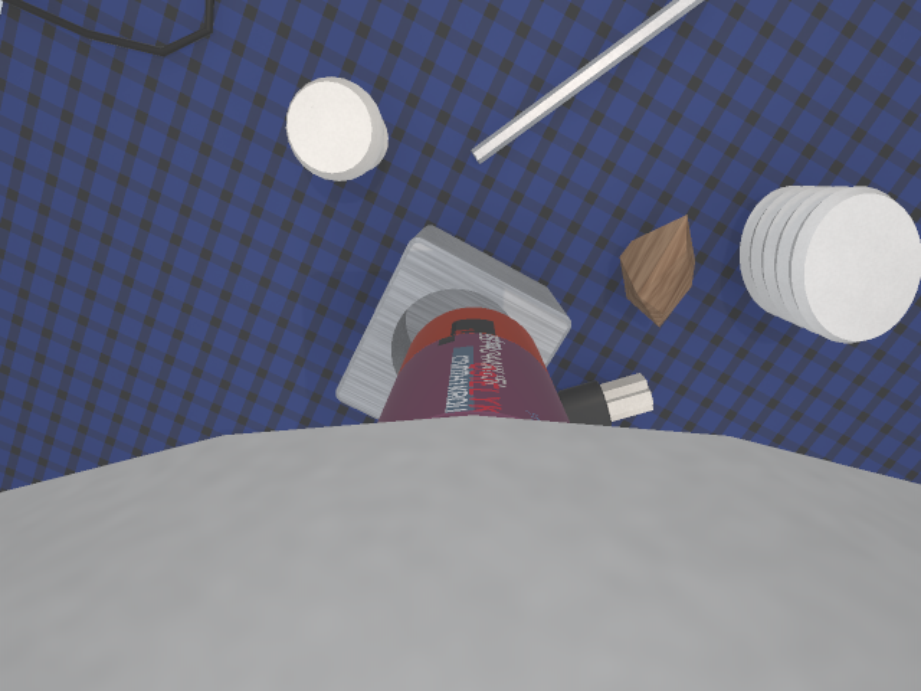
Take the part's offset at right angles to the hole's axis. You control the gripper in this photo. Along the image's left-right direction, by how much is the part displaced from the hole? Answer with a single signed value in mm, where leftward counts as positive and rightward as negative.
-4.7 mm

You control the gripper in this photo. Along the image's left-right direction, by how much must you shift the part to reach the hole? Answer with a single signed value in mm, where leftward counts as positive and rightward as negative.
+4.7 mm

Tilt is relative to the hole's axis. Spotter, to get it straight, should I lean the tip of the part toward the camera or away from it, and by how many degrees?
Toward the camera, 2°
